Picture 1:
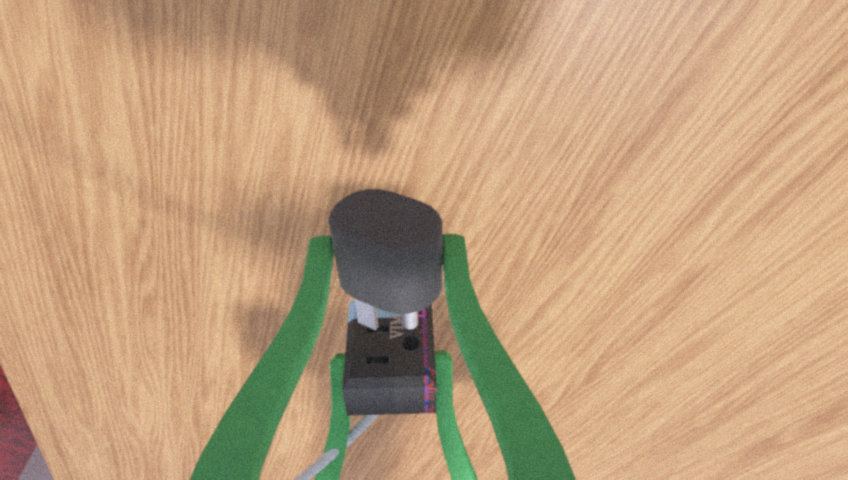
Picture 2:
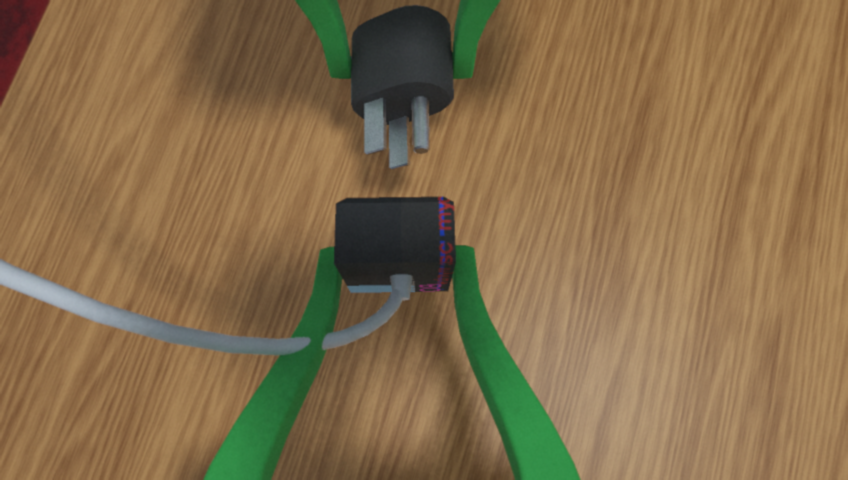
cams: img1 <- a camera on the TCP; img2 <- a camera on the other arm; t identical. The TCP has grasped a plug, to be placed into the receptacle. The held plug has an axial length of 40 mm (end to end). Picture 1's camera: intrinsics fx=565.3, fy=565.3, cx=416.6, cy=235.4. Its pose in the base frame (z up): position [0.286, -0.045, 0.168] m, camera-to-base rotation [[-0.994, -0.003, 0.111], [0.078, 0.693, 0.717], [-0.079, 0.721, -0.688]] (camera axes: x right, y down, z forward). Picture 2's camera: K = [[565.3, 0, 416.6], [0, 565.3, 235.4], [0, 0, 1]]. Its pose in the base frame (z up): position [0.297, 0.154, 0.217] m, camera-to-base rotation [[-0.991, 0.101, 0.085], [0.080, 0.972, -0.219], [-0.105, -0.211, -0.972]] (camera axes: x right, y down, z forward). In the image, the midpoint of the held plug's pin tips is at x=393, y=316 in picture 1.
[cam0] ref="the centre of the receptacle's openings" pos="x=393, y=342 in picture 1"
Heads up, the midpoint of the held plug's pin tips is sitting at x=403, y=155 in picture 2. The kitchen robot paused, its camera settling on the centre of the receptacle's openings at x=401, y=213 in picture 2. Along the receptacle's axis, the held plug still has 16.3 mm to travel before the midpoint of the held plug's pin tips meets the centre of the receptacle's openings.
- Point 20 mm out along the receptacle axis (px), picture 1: x=390, y=302
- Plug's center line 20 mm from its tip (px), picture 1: x=389, y=271
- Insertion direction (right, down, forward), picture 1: [0.01, 0.74, 0.67]
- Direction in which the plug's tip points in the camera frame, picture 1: [0.03, 0.74, 0.67]
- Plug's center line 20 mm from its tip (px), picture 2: x=401, y=92
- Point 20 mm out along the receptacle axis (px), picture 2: x=400, y=148
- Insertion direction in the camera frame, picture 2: [0.01, 0.96, -0.29]
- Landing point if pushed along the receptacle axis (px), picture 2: x=403, y=210
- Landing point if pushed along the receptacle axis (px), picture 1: x=395, y=349

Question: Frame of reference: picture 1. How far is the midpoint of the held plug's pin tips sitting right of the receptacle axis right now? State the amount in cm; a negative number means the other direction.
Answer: 0.07

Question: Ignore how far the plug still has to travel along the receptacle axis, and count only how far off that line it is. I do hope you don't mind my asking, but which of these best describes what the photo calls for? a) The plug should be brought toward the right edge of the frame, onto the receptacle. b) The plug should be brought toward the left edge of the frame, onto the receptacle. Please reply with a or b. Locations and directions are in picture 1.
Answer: b

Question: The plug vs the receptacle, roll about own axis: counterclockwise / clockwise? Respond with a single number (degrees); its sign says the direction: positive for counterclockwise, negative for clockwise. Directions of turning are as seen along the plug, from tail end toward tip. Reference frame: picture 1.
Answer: -30

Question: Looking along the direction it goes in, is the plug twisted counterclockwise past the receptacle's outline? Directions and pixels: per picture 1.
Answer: No.

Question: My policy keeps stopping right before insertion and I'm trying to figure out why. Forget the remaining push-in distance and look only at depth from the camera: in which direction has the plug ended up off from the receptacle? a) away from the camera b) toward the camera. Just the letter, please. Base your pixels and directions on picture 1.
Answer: b

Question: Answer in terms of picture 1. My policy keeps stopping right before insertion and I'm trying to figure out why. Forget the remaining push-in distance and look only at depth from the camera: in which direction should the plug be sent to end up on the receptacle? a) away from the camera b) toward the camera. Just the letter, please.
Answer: a
